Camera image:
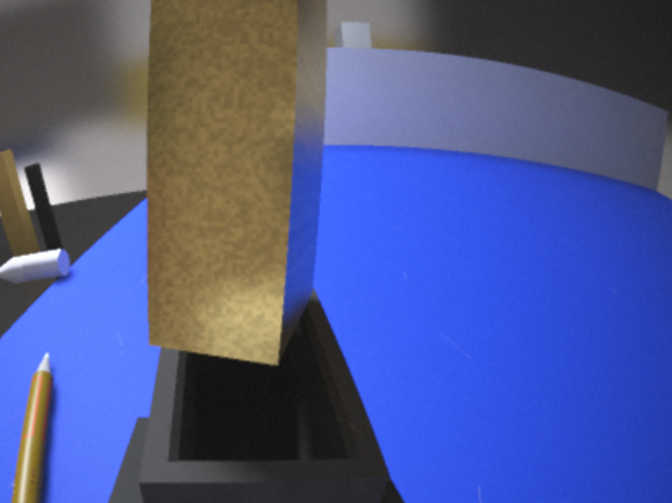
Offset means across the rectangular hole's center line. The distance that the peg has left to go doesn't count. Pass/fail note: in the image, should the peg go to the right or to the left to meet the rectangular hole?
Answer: To the right
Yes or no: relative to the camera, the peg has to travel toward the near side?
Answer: Yes
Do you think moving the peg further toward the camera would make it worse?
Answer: No
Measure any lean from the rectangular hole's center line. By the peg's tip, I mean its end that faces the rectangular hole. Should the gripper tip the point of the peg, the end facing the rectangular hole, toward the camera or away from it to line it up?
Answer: Away from it
